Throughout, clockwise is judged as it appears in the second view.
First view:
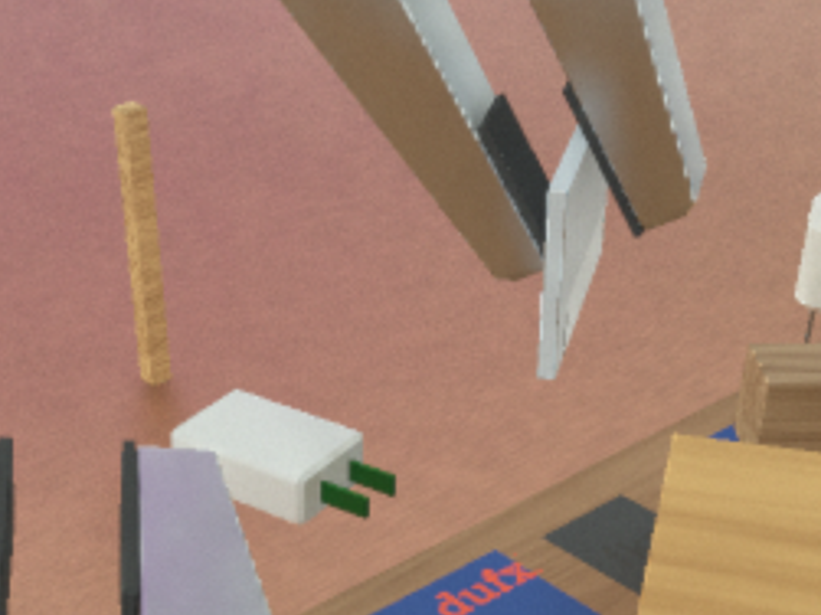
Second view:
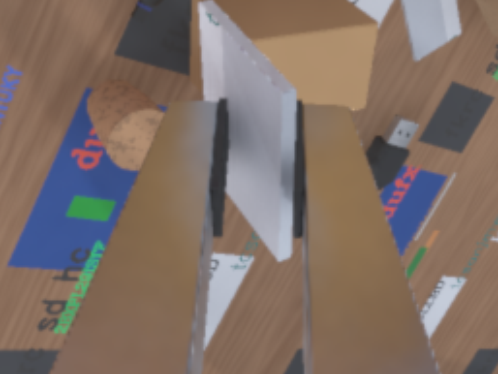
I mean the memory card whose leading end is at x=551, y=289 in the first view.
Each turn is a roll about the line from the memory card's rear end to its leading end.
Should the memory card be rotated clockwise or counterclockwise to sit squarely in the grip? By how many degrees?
Clockwise, 30°
